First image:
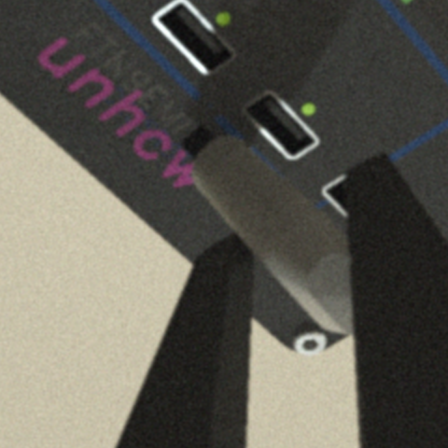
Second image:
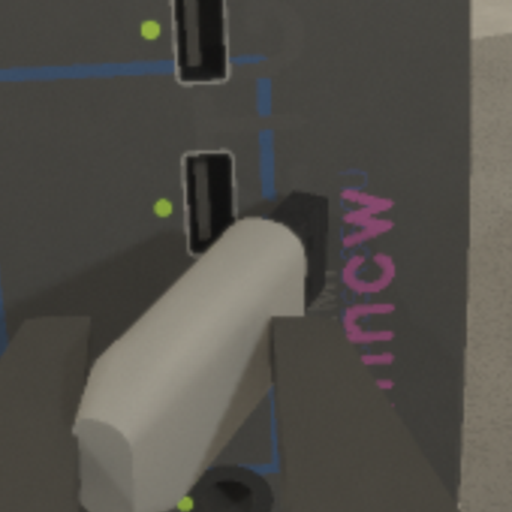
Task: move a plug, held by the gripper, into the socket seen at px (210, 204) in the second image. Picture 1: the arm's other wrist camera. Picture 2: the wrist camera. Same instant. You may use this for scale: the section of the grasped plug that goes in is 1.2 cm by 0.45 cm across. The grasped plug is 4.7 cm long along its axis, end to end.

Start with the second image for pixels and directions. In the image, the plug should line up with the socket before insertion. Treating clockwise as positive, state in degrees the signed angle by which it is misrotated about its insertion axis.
+4°

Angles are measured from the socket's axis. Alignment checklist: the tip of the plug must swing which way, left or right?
left

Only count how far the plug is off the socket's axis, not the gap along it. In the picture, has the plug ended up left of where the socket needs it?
No

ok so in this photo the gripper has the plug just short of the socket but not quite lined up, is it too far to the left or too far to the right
too far to the right

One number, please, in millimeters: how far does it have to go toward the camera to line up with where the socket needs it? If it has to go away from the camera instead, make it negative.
+4.4 mm

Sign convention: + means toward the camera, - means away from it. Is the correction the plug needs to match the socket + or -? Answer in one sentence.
The correction is +.
